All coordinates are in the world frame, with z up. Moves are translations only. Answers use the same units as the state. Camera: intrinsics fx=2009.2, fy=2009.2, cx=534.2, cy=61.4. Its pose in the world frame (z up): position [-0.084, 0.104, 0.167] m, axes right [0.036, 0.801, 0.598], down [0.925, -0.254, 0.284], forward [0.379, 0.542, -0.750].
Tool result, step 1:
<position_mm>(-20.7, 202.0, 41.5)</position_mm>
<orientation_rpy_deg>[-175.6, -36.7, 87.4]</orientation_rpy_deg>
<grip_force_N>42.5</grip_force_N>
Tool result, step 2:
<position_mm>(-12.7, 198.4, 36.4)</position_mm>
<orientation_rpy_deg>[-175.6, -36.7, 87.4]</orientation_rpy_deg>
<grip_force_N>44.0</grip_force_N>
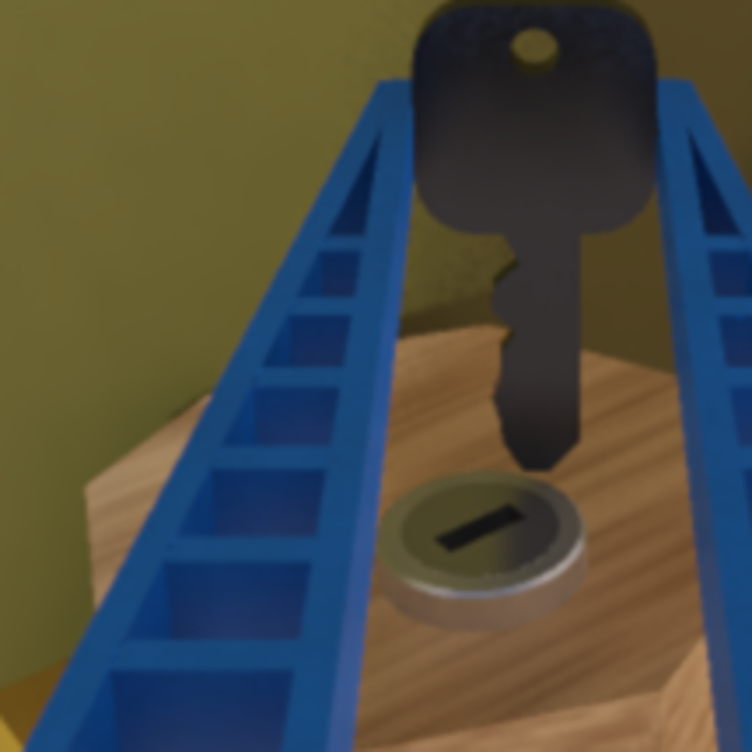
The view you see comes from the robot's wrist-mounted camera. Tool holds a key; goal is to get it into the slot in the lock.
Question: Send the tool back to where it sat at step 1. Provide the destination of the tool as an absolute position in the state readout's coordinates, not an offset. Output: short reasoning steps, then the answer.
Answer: Now at (-12.7, 198.4, 36.4)
Move by (-8.0, 3.6, 5.1)
x: -12.7 - 8.0 = -20.7
y: 198.4 + 3.6 = 202.0
z: 36.4 + 5.1 = 41.5
So: (-20.7, 202.0, 41.5)
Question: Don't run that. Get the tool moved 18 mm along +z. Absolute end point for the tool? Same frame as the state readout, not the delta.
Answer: (-12.7, 198.4, 54.4)
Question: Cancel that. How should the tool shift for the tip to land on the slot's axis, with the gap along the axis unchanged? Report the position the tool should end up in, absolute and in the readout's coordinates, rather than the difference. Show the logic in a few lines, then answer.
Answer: Now at (-12.7, 198.4, 36.4)
Move by (0.0, -8.3, 2.8)
x: -12.7 + 0.0 = -12.7
y: 198.4 - 8.3 = 190.1
z: 36.4 + 2.8 = 39.2
So: (-12.7, 190.1, 39.2)
